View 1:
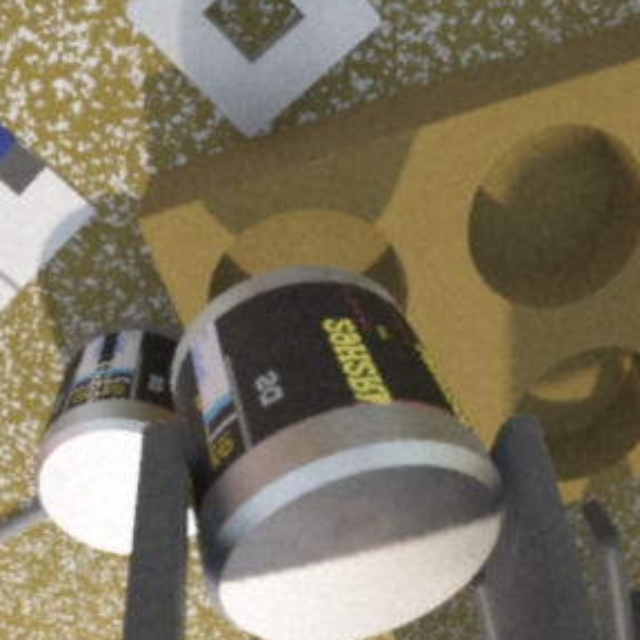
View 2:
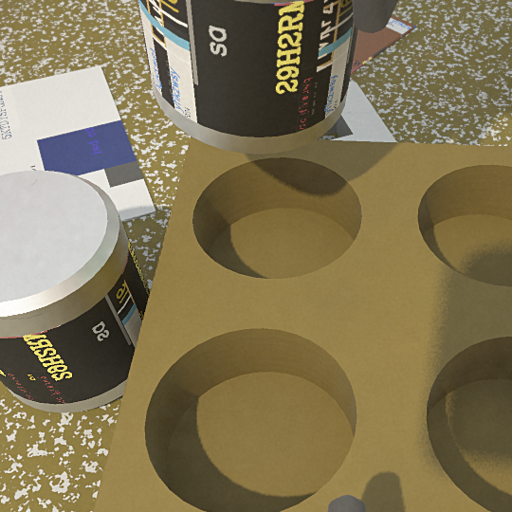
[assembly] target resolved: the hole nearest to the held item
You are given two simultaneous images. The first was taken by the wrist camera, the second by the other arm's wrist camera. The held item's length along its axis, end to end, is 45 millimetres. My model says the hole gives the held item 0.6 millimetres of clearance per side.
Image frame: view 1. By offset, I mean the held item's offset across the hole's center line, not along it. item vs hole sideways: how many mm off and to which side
5 mm, left
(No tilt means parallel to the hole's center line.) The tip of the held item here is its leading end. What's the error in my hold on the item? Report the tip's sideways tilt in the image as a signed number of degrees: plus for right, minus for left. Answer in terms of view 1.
-8°
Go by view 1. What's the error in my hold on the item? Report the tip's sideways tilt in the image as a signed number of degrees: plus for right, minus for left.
-8°
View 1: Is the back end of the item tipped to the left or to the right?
right
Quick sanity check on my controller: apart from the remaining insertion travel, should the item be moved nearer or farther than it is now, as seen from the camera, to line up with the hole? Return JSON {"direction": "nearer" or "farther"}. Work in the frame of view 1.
{"direction": "farther"}
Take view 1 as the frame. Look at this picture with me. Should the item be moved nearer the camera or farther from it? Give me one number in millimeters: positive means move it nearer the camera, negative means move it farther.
-6 mm
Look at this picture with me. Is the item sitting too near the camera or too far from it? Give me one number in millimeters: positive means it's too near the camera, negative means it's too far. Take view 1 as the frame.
+6 mm
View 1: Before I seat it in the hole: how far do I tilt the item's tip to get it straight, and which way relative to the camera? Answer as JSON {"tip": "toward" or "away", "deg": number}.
{"tip": "away", "deg": 6}
